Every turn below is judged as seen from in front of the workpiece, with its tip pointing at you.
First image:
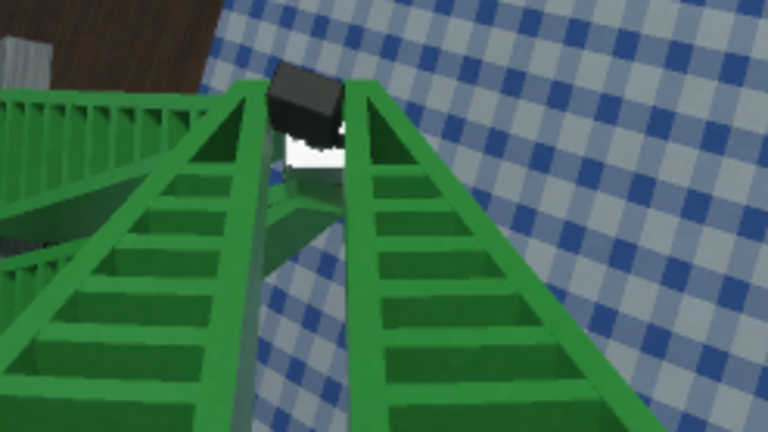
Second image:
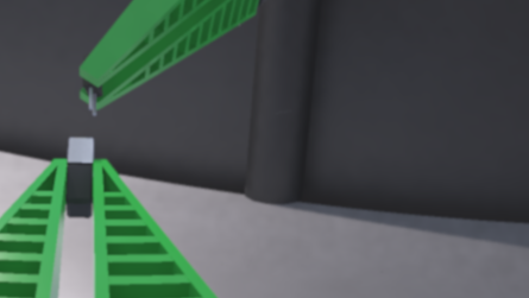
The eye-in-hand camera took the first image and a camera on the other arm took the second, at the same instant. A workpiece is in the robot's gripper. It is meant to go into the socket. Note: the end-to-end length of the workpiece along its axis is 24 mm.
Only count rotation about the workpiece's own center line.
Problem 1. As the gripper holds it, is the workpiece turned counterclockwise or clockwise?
counterclockwise
